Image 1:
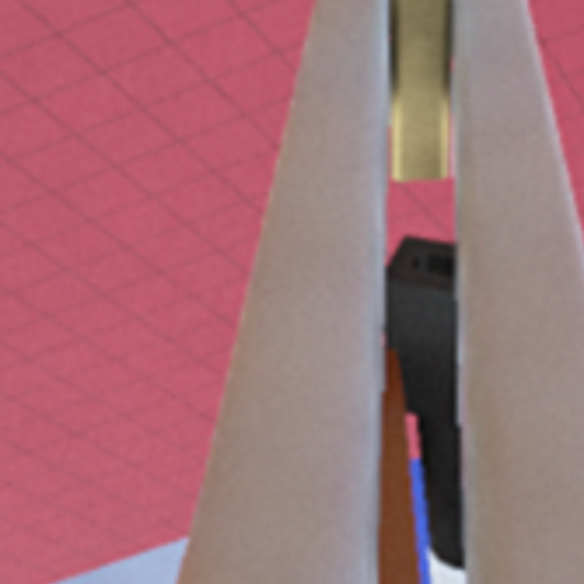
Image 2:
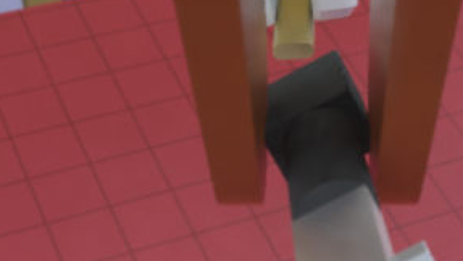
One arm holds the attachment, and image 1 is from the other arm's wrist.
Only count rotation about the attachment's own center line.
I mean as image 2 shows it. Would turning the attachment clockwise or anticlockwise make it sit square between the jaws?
Clockwise
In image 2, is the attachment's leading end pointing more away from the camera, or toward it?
Away
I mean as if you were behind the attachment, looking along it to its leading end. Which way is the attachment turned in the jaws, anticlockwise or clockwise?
Anticlockwise
